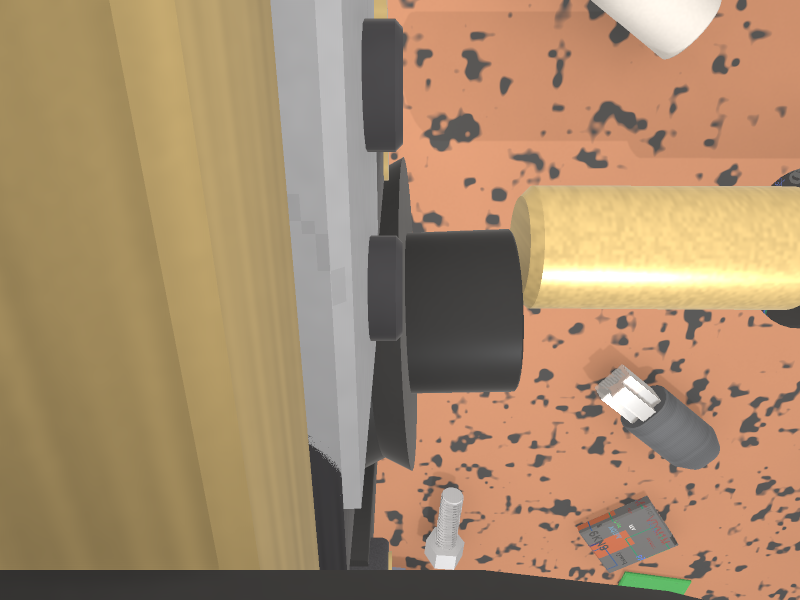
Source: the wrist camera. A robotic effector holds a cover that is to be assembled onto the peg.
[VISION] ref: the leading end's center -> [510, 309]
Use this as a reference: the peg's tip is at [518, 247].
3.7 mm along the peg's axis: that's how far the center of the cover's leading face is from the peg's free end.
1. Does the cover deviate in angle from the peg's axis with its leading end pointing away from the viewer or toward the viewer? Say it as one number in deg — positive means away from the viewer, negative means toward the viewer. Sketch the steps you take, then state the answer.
Leading end at [510, 309]
10 mm back along its center line: [454, 311]
If it were straight, that would be at [454, 309]
The difference has a component of 0.3 px away from the viewer
At about 0.62 px/mm, that's 0.3 / 0.62 = 0.5 mm
Its rear end leans asin(0.5 / 10) = 3° that way, so its leading end points toward the viewer
Final answer: -3
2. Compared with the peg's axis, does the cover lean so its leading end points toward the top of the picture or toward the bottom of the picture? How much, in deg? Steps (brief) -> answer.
Leading end at [510, 309]
10 mm back along its center line: [454, 311]
If it were straight, that would be at [454, 309]
The difference has a component of 2.1 px toward the bottom of the picture
At about 5.57 px/mm, that's 2.1 / 5.57 = 0.4 mm
Its rear end leans asin(0.4 / 10) = 2° that way, so its leading end points toward the top of the picture
Final answer: Up, 2 deg
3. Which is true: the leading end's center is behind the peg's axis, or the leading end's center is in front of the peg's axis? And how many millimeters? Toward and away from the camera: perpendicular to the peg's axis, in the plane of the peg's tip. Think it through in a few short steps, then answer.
Leading end at [510, 309], peg at [518, 247]
Gap along the axis ≈ 3.7 mm
Pushed straight on, it lands at [531, 310]
Its miss has a component of 13.6 px toward the viewer
Scale that way ≈ 1.2 px/mm
Offset = 13.6 / 1.2 = 11.3 mm
Final answer: In front, 11.3 mm
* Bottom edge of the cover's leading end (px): [512, 389]
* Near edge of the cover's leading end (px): [524, 316]
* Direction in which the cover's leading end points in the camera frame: [1.00, -0.03, -0.07]
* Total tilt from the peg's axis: 4 deg
